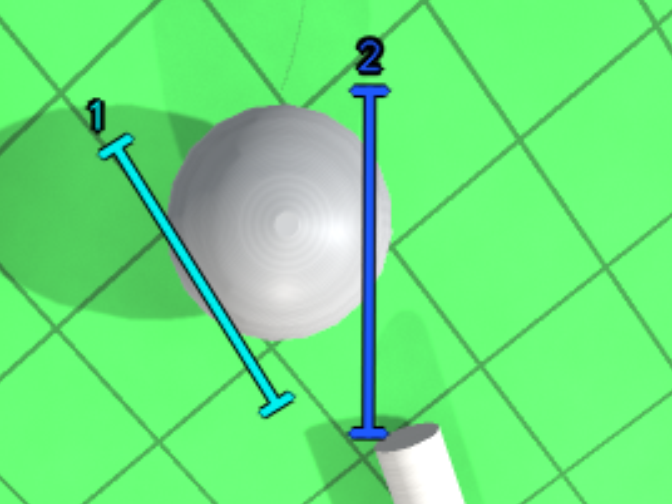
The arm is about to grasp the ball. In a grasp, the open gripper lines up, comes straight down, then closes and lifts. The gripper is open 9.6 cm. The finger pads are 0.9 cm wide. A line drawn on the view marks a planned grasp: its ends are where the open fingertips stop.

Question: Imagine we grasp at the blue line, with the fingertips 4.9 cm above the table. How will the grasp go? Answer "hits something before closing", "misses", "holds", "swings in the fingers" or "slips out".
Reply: slips out
